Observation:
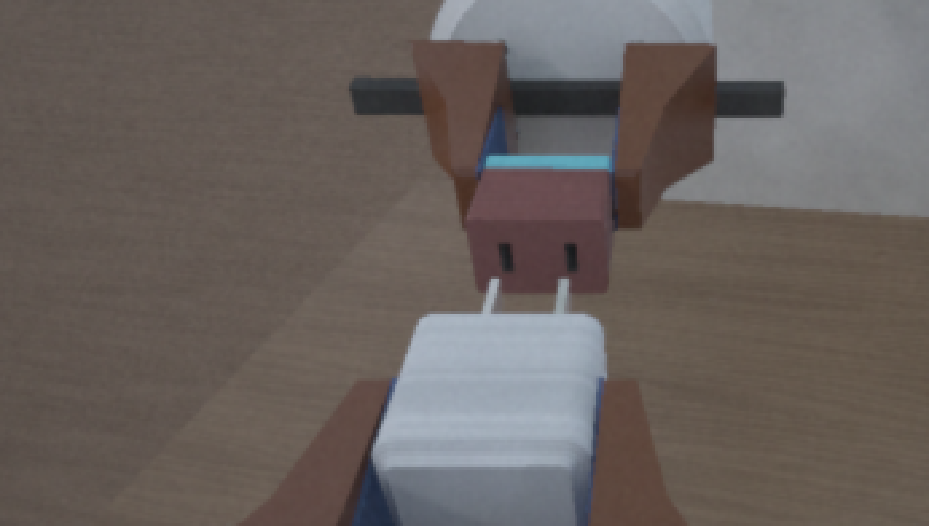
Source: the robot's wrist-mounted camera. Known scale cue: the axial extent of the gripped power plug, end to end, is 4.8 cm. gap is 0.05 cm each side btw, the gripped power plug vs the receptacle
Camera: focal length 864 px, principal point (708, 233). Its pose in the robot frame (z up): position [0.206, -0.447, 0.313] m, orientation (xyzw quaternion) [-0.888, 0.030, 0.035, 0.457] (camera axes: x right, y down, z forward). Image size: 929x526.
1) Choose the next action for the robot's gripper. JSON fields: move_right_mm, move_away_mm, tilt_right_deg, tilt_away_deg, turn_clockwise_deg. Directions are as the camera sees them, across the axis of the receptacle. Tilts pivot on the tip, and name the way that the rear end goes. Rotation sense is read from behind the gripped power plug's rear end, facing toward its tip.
{"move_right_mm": 0.0, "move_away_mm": 0.0, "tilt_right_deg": 0, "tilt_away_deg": 0, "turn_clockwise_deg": 0}
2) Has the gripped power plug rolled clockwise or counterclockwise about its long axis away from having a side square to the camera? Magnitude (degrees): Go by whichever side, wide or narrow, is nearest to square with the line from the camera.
14.5° counterclockwise
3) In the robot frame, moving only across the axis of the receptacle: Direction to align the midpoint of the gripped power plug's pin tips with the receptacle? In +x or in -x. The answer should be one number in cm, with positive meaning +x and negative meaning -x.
0.00
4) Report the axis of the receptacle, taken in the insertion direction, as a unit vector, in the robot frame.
[0.00, 1.00, 0.03]
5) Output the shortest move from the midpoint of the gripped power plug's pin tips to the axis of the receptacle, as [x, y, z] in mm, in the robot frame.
[0.0, 0.0, 0.0]
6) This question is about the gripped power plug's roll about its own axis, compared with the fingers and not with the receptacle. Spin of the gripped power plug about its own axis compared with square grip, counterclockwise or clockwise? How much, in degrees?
0.0°
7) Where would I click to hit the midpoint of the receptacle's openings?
(538, 257)
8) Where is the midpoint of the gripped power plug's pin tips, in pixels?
(532, 290)
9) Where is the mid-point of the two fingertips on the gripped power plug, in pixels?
(505, 404)
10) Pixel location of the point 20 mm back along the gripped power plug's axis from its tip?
(515, 368)
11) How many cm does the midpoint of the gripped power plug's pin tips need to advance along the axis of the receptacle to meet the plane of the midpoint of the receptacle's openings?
0.98 cm
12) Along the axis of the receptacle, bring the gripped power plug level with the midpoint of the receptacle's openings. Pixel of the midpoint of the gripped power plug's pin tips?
(538, 257)
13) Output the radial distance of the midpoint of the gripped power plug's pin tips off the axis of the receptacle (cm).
0.00
